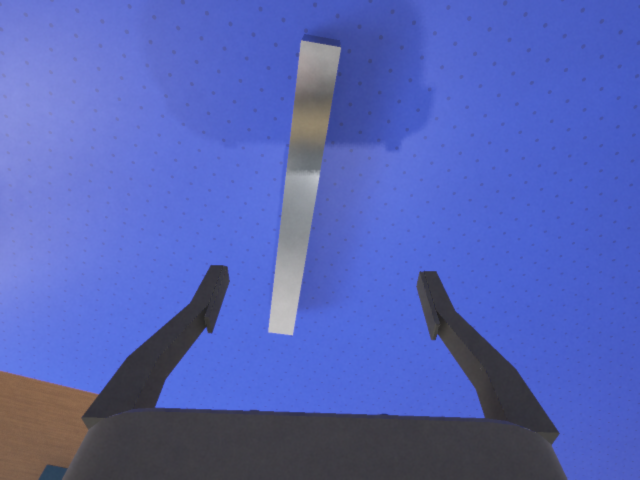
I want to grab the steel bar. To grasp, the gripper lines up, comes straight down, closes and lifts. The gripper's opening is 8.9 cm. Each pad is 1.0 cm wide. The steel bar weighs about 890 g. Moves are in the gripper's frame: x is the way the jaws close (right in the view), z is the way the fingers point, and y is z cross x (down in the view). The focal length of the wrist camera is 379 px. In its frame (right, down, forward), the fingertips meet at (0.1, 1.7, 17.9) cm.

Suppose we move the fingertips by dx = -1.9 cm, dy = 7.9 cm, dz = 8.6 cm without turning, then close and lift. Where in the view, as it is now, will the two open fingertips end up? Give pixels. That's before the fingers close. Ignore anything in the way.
(241, 280) and (355, 284)

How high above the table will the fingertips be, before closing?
1.3 cm

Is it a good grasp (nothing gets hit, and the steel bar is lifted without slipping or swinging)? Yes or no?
No

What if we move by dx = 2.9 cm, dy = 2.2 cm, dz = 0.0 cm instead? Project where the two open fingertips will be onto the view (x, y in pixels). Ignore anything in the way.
(290, 307) and (467, 312)

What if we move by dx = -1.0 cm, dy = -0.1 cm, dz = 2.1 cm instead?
(218, 245) and (390, 250)

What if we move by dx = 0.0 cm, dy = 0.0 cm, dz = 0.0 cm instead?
(229, 273) and (417, 279)

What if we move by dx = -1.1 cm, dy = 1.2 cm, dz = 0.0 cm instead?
(210, 291) and (391, 297)

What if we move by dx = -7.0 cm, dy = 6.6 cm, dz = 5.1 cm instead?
(154, 297) and (284, 300)

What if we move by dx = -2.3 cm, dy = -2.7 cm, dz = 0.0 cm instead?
(169, 224) and (374, 230)

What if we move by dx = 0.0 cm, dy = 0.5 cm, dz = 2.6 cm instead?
(240, 248) and (406, 253)
